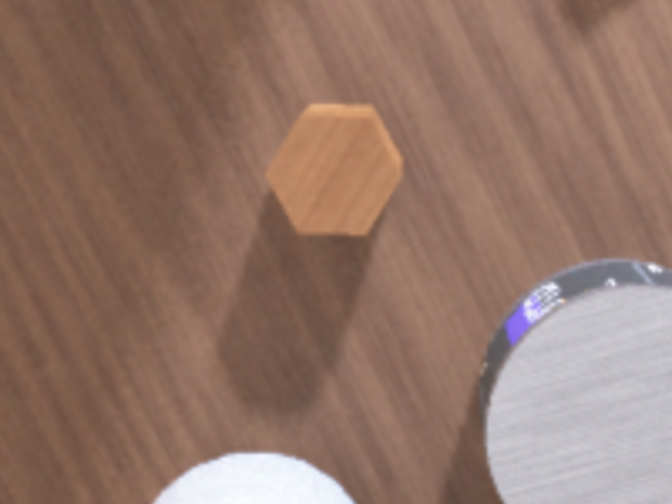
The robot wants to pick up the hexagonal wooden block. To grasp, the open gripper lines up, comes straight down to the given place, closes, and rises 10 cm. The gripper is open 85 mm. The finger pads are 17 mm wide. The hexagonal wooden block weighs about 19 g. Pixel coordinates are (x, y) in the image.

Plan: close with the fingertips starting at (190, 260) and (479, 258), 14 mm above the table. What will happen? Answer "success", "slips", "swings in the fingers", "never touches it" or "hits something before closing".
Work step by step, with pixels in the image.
Way in: clear.
Between the pads: nothing. They close 3 mm to the side of it.
Answer: never touches it
